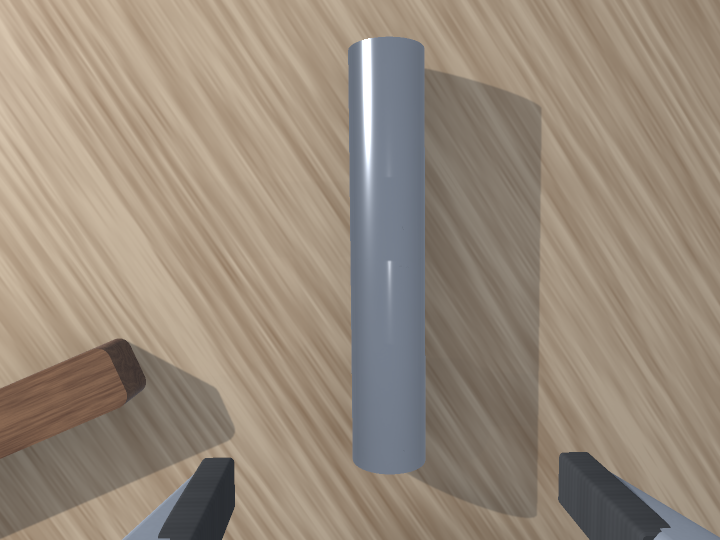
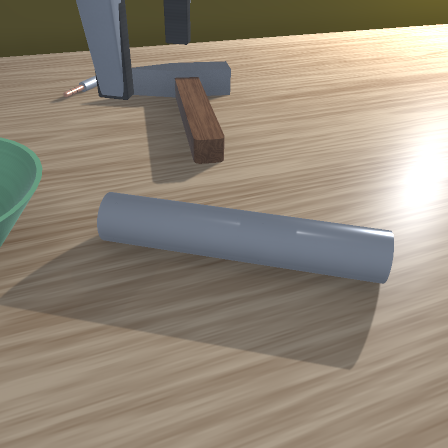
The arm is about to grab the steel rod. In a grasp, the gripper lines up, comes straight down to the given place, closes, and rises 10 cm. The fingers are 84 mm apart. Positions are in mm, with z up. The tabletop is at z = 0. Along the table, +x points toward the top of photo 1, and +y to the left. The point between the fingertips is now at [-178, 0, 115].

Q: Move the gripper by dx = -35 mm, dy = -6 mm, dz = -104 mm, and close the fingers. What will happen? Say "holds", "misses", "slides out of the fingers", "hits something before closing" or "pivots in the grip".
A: pivots in the grip
